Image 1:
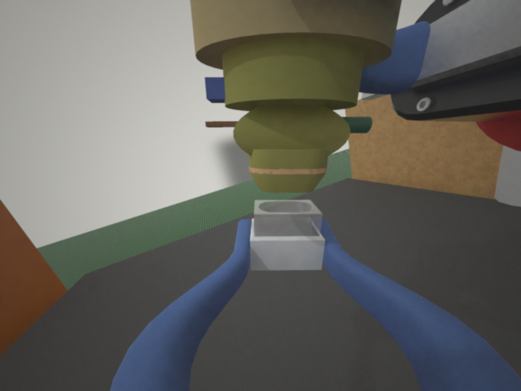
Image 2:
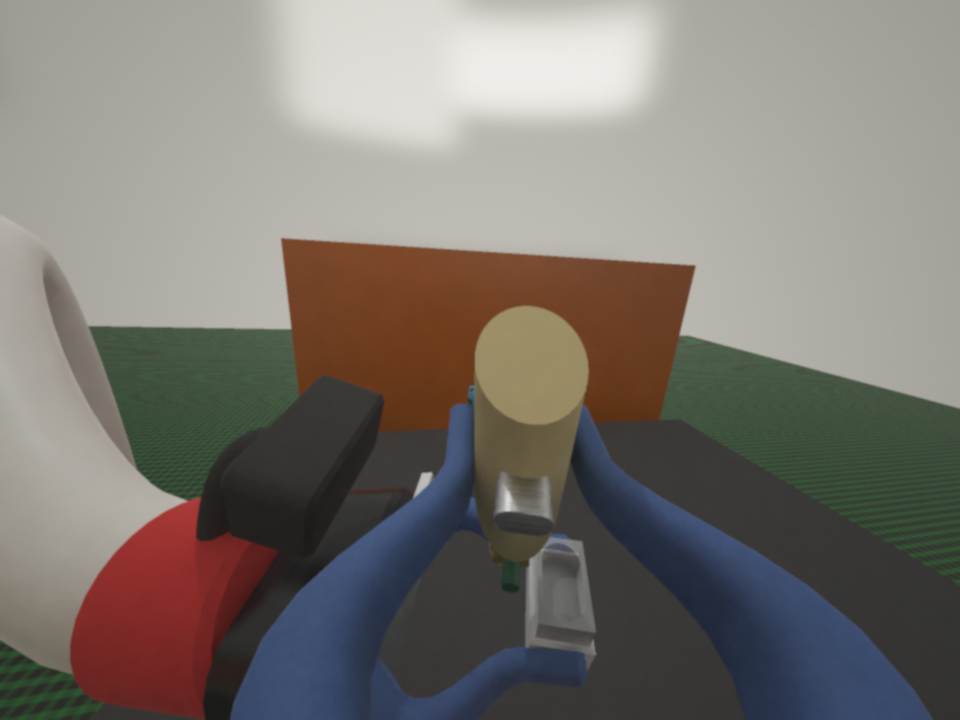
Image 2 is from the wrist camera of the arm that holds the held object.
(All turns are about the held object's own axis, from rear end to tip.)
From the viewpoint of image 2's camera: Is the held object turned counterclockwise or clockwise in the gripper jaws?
Clockwise
